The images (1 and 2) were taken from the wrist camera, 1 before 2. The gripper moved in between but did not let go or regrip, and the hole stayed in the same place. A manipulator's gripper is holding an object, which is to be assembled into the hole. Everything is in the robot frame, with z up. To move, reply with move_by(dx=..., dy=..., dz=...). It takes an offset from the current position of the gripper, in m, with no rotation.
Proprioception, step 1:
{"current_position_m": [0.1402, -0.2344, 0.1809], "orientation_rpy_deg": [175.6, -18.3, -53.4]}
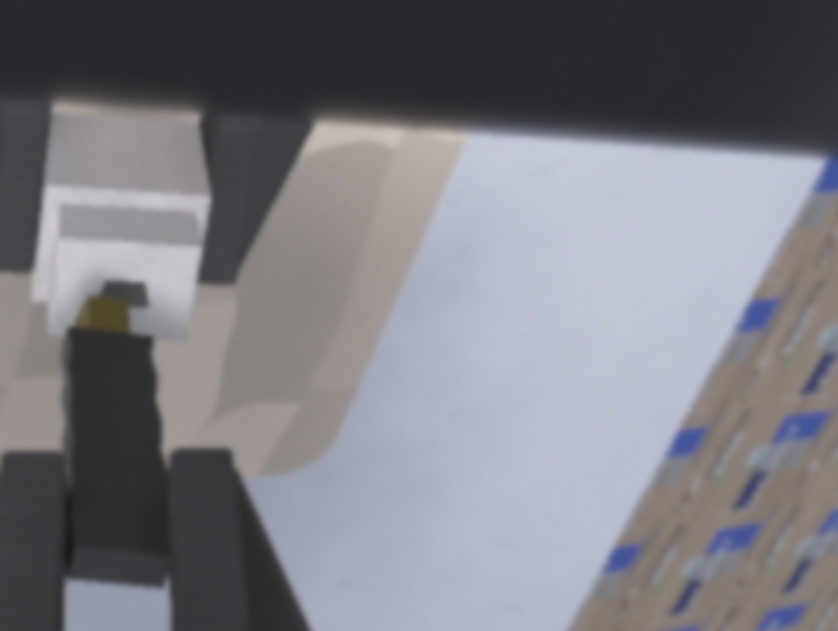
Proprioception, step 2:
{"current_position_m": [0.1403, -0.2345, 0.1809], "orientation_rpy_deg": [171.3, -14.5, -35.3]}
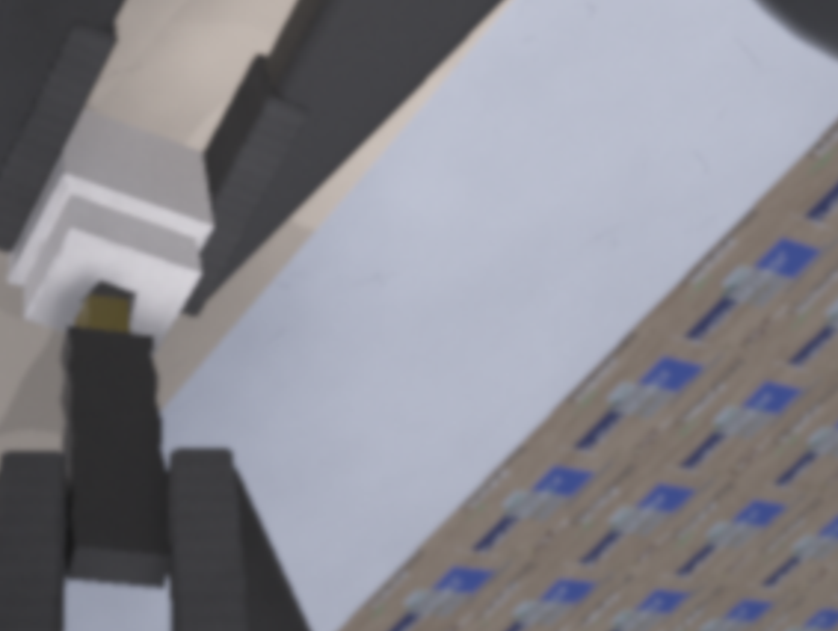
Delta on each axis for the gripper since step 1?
[0.0001, -0.0001, 0.0000]
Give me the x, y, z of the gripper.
[0.1403, -0.2345, 0.1809]
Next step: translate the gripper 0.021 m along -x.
move_by(dx=-0.0210, dy=0.0000, dz=0.0000)
